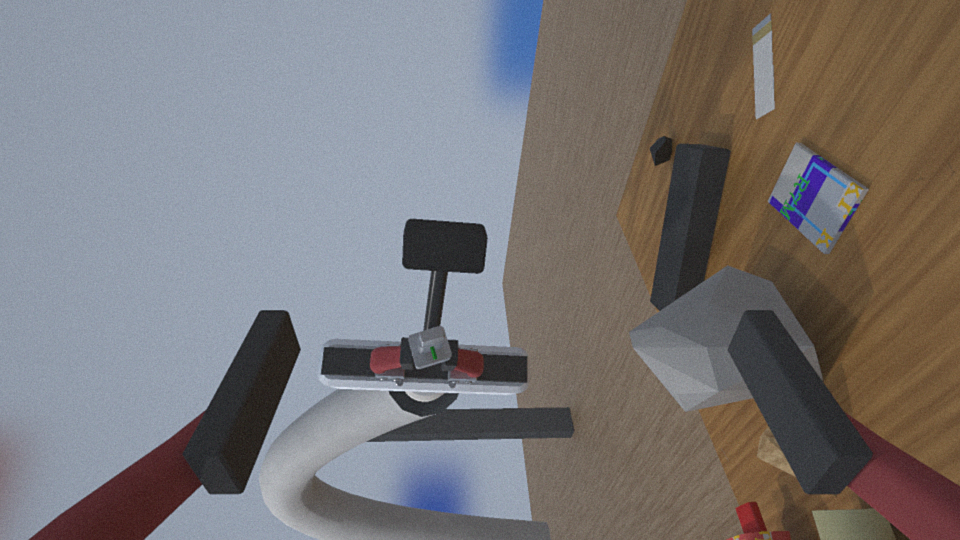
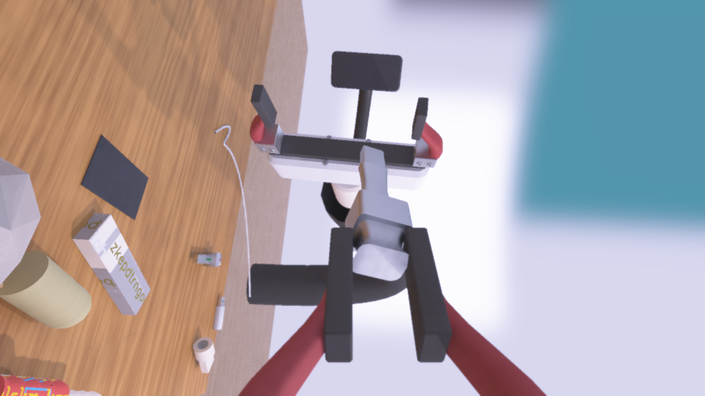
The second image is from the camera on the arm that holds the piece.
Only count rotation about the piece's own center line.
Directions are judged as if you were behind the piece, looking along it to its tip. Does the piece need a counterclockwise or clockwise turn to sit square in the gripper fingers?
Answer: counterclockwise
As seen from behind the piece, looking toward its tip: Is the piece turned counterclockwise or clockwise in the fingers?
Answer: clockwise
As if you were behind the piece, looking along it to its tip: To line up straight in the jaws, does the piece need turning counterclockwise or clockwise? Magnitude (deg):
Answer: 19° counterclockwise
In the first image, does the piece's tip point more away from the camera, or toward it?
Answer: toward
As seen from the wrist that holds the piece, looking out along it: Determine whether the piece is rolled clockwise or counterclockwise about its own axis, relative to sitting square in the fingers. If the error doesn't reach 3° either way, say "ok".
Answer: clockwise
